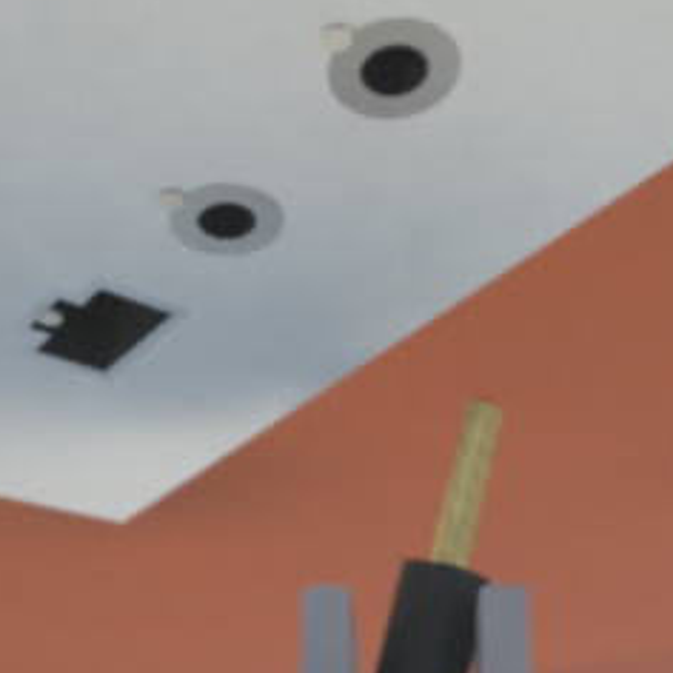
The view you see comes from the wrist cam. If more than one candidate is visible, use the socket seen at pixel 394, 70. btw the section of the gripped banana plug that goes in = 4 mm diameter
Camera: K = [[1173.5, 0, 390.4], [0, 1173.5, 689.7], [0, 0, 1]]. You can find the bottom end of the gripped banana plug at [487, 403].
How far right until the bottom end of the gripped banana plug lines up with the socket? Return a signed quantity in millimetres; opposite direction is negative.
-4.3

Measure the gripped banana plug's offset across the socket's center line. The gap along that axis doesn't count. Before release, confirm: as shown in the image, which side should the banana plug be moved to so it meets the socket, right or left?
Left

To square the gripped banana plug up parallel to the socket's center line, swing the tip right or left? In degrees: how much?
Left, 20°

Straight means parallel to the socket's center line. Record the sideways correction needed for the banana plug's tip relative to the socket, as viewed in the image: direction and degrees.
Left, 20°

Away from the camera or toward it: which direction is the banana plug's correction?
Toward the camera.

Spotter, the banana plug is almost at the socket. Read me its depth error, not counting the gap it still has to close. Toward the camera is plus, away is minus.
-43.0 mm

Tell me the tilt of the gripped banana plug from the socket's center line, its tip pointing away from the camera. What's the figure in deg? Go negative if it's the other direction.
-7

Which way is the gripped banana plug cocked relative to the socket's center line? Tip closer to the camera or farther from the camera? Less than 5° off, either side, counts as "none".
Closer
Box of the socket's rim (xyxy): [359, 43, 429, 96]
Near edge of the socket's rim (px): [390, 44]
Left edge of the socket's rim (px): [360, 76]
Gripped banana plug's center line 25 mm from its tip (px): [430, 639]
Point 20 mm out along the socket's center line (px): [424, 335]
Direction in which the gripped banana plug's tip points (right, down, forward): [0.24, -0.97, 0.07]
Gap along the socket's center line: 3.6 mm
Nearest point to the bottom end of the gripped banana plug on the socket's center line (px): [399, 116]
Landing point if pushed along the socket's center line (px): [483, 371]
